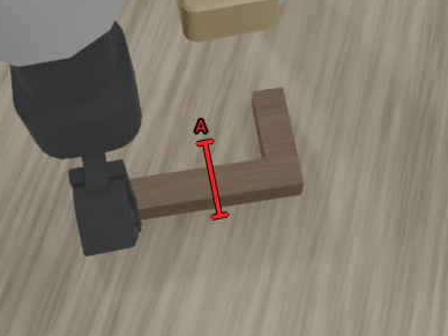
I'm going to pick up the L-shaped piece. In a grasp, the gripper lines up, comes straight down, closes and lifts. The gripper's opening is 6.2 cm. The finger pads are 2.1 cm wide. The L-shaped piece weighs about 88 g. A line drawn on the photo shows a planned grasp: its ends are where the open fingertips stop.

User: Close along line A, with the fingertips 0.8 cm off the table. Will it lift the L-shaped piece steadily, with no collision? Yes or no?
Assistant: Yes
